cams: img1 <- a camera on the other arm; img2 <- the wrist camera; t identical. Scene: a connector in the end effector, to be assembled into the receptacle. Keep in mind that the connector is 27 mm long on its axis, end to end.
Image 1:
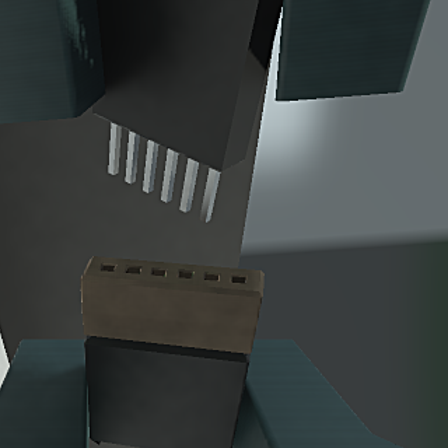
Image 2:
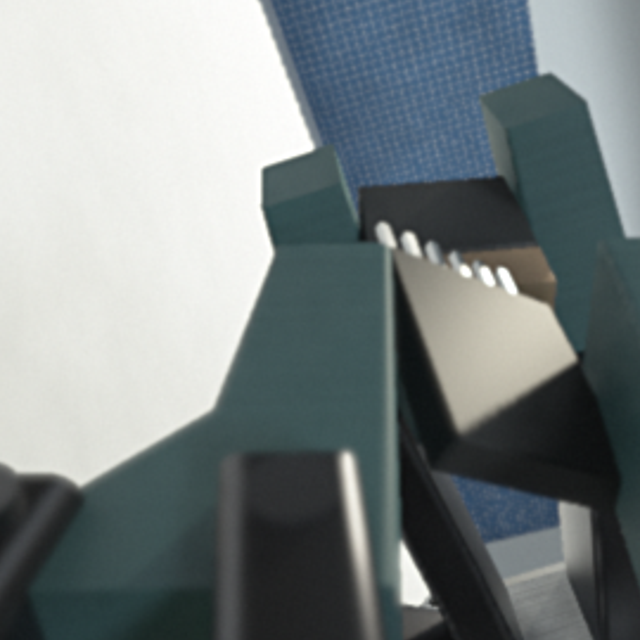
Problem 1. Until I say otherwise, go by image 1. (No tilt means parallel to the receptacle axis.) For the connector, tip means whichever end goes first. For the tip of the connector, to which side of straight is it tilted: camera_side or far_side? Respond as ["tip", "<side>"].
["tip", "far_side"]
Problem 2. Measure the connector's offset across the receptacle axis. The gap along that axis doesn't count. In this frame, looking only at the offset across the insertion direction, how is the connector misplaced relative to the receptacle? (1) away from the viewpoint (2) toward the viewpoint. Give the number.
1
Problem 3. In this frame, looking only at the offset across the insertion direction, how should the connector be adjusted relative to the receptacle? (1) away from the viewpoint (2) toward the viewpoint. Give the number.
2
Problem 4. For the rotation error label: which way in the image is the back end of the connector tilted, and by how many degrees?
Right, 4.9°
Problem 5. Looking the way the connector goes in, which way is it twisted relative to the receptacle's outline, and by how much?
Clockwise, 31.5°
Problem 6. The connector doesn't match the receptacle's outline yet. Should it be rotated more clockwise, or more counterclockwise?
It should be rotated more counterclockwise.
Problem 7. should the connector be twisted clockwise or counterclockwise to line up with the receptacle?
counterclockwise
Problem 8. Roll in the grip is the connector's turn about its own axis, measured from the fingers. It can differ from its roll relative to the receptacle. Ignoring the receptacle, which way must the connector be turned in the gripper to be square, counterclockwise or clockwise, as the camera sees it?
It must be turned counterclockwise in the gripper.
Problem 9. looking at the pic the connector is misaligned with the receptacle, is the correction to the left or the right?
to the right
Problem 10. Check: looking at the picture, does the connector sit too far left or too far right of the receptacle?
Too far left
